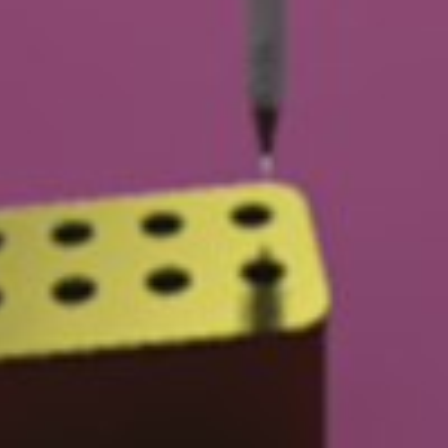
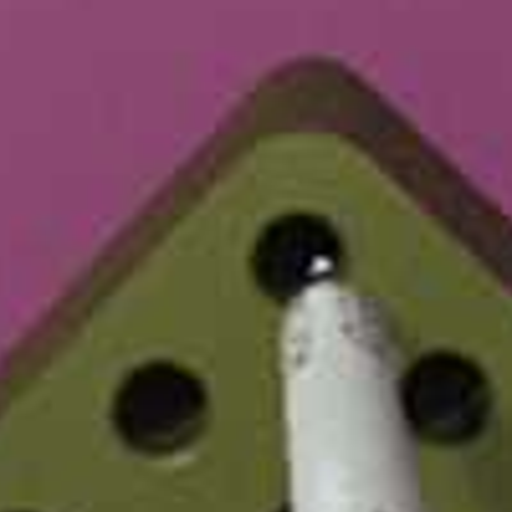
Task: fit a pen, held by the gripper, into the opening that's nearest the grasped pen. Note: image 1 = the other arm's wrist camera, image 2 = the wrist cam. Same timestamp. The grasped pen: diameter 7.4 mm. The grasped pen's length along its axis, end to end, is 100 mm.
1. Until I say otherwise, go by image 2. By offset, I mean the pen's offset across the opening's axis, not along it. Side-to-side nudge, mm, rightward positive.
-2.0 mm

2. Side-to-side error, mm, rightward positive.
2.0 mm

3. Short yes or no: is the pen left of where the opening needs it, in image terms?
No

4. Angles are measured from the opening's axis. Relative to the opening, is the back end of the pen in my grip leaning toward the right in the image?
Yes

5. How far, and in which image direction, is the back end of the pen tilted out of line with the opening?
3° to the right

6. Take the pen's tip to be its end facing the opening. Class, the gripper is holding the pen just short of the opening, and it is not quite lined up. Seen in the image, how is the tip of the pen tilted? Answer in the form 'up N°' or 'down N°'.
up 2°

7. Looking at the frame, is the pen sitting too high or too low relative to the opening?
Too high

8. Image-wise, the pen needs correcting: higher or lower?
Lower
